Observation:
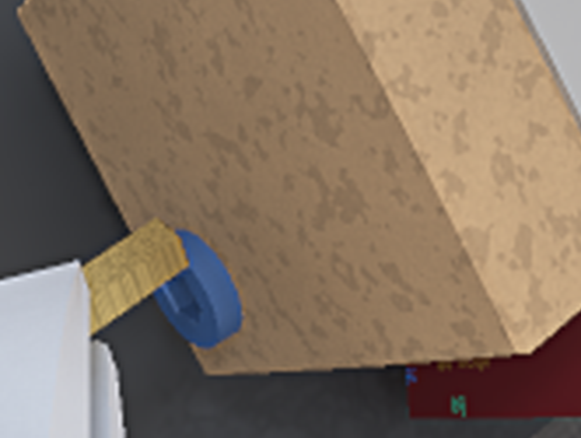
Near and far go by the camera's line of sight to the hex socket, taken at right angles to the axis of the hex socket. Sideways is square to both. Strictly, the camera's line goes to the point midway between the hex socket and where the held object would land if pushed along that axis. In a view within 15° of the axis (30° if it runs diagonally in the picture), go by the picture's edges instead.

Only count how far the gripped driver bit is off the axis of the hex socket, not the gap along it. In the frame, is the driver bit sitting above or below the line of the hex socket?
Above
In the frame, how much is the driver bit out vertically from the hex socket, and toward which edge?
7.0 mm, toward the top edge
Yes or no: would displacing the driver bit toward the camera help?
No
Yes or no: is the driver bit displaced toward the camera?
Yes
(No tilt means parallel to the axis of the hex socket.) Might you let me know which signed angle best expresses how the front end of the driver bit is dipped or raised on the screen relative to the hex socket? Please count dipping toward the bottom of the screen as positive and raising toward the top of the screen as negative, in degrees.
-5°
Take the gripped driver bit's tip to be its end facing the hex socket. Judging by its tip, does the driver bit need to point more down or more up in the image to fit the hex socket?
down
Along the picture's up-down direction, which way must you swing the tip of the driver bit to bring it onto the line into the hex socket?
Downward
